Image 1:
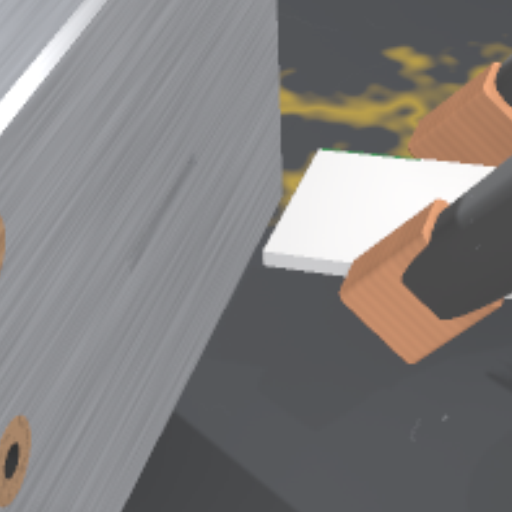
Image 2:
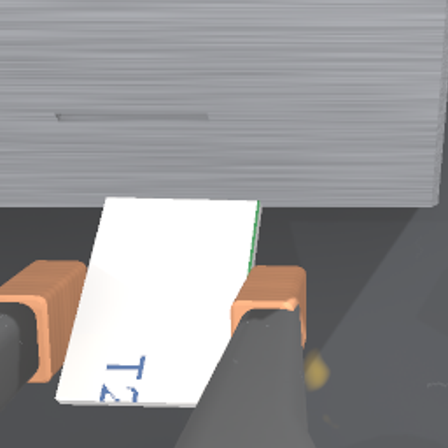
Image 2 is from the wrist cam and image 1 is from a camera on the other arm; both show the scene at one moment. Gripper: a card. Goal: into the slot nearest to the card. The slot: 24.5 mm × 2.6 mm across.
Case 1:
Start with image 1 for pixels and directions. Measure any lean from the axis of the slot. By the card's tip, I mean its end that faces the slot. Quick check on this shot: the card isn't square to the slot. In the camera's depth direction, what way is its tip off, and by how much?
Away from the camera, 3°
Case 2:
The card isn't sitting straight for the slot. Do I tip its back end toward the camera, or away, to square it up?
Away
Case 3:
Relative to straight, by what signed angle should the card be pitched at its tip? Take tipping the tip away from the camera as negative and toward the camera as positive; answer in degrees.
+3°
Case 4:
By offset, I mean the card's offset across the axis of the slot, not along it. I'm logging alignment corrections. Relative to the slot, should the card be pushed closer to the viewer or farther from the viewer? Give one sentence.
It should be pushed closer to the viewer.
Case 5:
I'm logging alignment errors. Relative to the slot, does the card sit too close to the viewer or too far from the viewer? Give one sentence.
It sits too far from the viewer.
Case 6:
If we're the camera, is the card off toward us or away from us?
away from us
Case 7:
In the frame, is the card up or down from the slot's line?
It's up from the line in the frame.
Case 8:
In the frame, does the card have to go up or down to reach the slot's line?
It has to go down in the frame.
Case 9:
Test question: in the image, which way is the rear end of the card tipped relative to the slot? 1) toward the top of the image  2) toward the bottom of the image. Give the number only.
1
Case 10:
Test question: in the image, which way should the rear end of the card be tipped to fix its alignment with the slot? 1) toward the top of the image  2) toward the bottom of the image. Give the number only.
2
